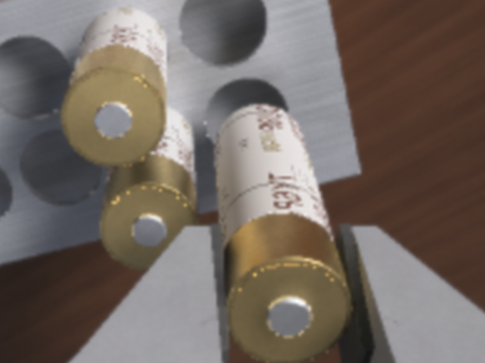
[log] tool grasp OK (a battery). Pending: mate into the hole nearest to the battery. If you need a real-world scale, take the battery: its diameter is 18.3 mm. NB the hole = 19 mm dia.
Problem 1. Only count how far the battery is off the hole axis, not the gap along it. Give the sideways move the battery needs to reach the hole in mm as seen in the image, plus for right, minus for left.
-1.1 mm
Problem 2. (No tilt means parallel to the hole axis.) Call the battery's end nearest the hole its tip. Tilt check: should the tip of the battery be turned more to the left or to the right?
left
